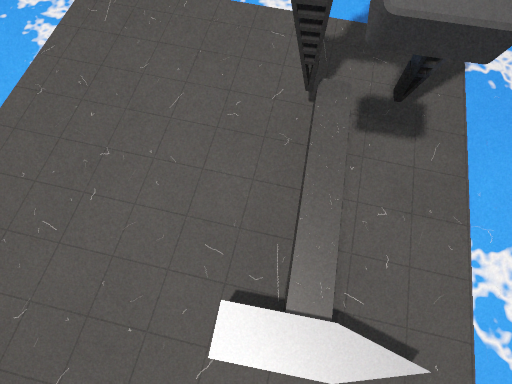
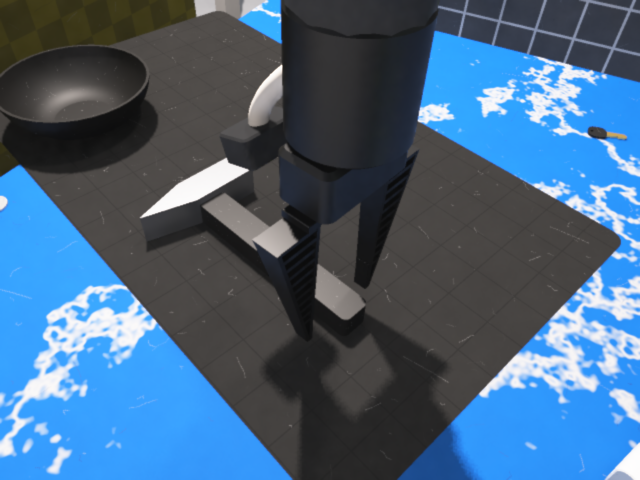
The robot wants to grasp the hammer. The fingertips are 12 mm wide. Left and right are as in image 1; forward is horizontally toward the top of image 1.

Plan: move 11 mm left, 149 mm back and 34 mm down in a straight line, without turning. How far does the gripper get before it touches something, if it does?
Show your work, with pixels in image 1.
Path of the gripper's tip: [353, 90] to [349, 289]
Height above the table: 28 mm to -6 mm
After 37 mm, a finger hits the hammer at [311, 133].
Answer: About 37 mm
